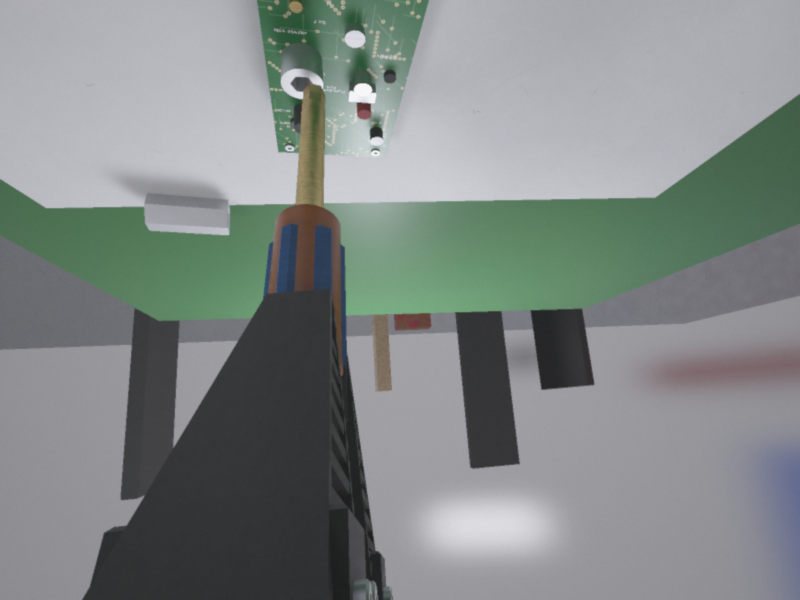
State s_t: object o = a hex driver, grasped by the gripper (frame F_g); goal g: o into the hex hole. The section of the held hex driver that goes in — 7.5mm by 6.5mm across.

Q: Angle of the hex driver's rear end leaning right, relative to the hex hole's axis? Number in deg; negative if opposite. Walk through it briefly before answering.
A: Tip at (314, 92)
50 mm back along its center line: (310, 192)
If it were straight, that would be at (317, 230)
The difference has a component of 7.4 px left
At about 3.48 px/mm, that's 7.4 / 3.48 = 2.1 mm
Its rear end leans asin(2.1 / 50) = 2° that way, so its tip points right
Answer: -2

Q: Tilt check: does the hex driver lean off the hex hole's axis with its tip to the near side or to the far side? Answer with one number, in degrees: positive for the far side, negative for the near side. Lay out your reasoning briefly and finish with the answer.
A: If it were straight, the hex driver would be seen about 50° from end-on
It's seen about 30° from end-on
Its rear end leans 50 - 30 = 20° to the near side, so its tip points to the far side
Answer: 20
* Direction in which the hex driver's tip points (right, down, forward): [-0.09, -0.83, 0.55]
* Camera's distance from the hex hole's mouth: 16.7 cm
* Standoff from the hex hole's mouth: 2.6 mm
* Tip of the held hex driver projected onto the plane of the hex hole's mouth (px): (314, 85)
